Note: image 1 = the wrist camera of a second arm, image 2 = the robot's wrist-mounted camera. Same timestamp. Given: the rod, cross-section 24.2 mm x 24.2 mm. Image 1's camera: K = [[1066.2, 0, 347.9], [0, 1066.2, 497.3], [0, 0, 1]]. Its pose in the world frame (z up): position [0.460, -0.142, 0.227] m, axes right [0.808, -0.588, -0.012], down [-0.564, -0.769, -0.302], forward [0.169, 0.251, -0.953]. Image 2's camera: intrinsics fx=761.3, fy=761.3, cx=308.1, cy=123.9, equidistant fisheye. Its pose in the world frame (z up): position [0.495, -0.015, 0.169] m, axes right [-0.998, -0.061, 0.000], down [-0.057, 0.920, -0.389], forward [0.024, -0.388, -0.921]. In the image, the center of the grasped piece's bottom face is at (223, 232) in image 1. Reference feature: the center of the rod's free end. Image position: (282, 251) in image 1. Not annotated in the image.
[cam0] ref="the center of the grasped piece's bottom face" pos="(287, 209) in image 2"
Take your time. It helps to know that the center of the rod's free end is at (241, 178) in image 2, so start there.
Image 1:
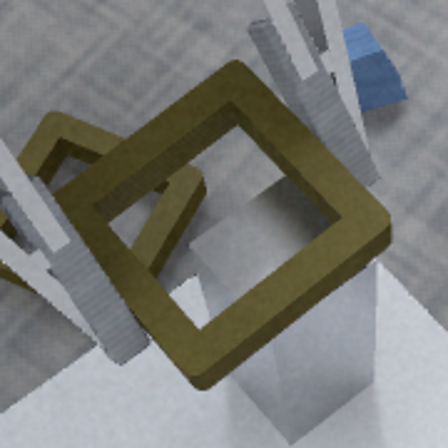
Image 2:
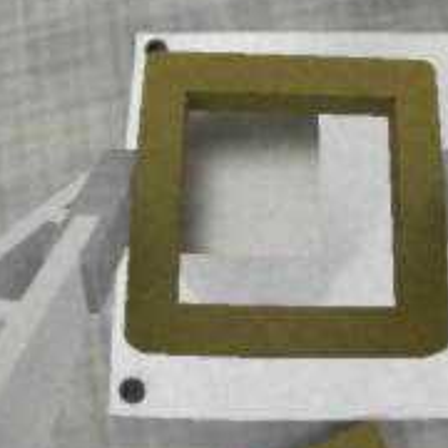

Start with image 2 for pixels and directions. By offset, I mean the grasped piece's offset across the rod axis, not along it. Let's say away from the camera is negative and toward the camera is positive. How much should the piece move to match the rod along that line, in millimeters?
-8 mm
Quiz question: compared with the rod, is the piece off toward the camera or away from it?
Toward it
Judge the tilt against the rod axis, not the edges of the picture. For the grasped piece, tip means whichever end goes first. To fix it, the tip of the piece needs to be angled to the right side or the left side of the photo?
It needs to be angled to the right side.
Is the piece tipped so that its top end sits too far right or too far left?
right
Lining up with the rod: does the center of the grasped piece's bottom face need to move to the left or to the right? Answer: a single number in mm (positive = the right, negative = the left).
-6
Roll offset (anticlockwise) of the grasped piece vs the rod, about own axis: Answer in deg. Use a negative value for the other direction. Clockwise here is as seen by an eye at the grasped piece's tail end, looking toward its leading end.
0
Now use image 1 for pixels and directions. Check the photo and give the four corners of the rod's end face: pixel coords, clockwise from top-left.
(188, 244), (293, 169), (377, 258), (271, 337)
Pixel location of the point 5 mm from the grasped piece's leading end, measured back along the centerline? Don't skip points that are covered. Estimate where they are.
(218, 218)
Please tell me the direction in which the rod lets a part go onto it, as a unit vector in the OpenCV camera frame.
[0.01, 0.30, 0.95]
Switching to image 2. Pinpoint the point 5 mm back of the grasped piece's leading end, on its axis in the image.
(289, 199)
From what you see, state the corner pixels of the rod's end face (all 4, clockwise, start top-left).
(169, 107), (319, 107), (319, 255), (160, 253)
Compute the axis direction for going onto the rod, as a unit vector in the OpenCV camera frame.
[0.00, 0.39, 0.92]
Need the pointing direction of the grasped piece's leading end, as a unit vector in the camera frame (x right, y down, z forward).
[-0.08, 0.39, 0.92]
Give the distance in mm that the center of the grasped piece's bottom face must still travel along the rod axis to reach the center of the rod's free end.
6 mm
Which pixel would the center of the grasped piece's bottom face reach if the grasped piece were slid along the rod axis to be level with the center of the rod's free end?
(288, 220)
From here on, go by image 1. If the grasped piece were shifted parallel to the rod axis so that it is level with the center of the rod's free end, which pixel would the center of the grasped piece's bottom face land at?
(227, 249)
